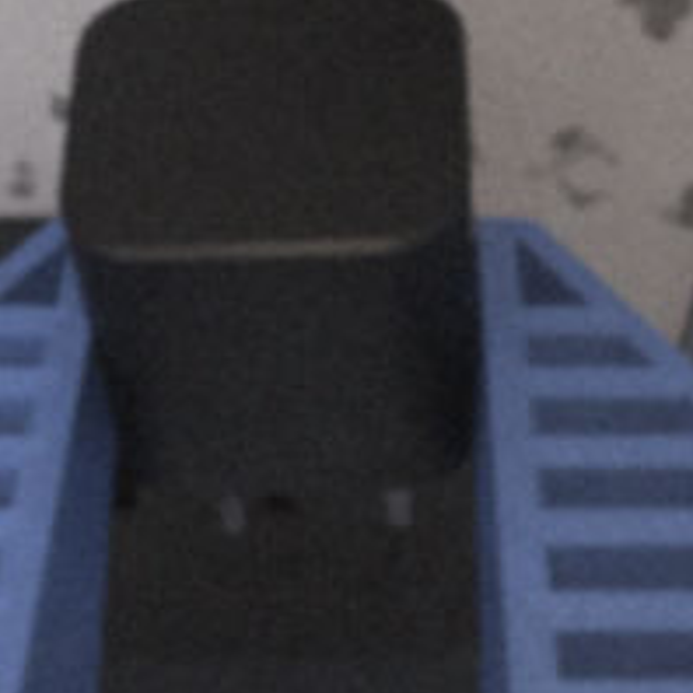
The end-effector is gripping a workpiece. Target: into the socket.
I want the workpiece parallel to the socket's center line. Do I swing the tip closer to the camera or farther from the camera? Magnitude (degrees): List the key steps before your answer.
If it were straight, the workpiece would be seen about 39° from end-on
It's seen about 34° from end-on
Its back end leans 39 - 34 = 5° closer to the camera, so its tip points farther from the camera
So: 5° closer

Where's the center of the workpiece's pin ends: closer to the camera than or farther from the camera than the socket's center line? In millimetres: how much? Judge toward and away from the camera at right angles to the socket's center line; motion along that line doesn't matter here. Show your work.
Tip at (318,498), socket at (203,475)
Gap along the axis ≈ 5.3 mm
Pushed straight in, it lands at (319,540)
Its miss has a component of 72.2 px closer to the camera
Scale that way ≈ 9.6 px/mm
Offset = 72.2 / 9.6 = 7.5 mm
So: 7.5 mm closer

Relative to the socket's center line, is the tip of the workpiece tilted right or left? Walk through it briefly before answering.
Tip at (318,498)
30 mm back along its center line: (285,248)
If it were straight, that would be at (309,216)
The difference has a component of 26.4 px left
At about 14.87 px/mm, that's 26.4 / 14.87 = 1.8 mm
Its back end leans asin(1.8 / 30) = 3° that way, so its tip points right
So: Right

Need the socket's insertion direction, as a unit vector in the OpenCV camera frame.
[0.00, 0.68, 0.73]

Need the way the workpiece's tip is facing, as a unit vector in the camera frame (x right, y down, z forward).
[0.05, 0.61, 0.79]
